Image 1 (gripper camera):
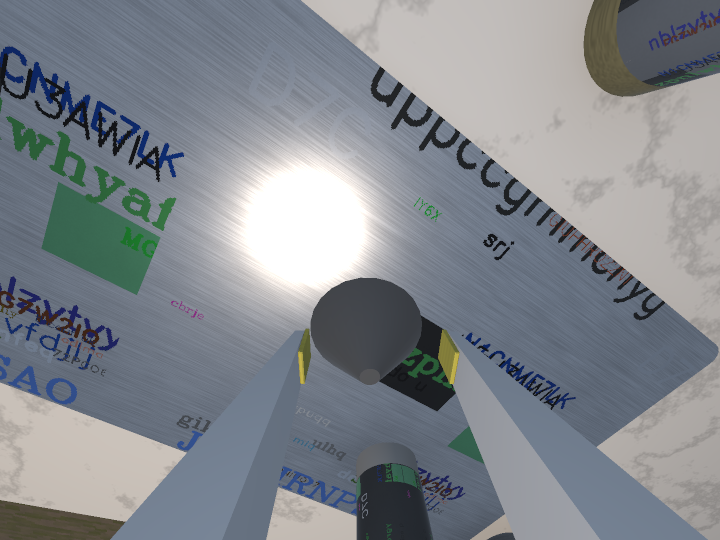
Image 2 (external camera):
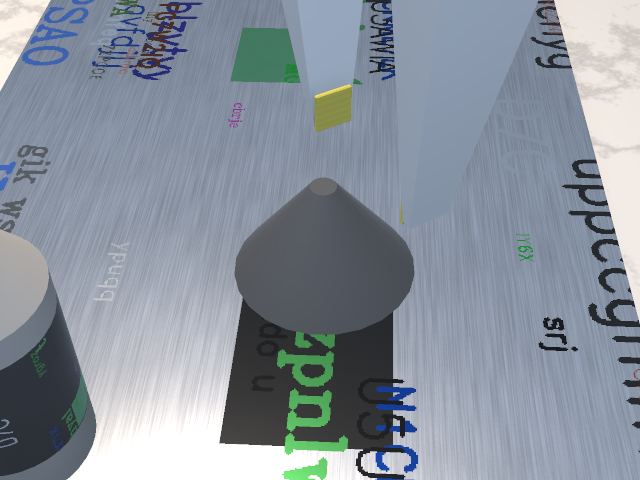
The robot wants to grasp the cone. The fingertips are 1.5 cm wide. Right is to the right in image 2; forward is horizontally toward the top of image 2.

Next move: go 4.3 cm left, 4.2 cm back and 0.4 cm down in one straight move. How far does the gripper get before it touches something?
All the way
